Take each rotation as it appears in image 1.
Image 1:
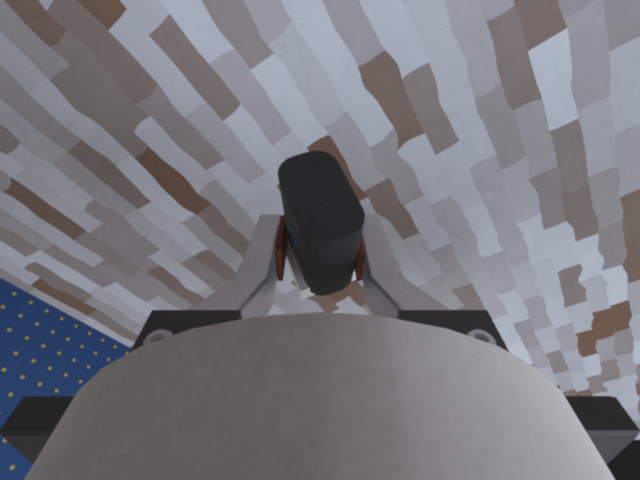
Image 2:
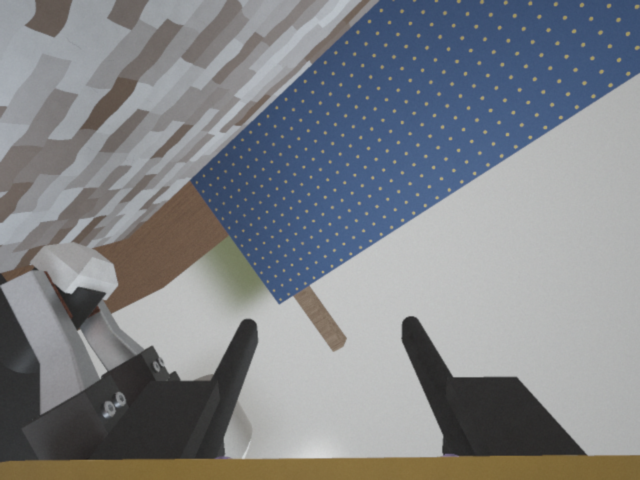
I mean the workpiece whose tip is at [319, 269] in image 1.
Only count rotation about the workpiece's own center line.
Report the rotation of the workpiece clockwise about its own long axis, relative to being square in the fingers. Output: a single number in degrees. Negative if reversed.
-21.2
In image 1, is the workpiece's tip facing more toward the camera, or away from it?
away
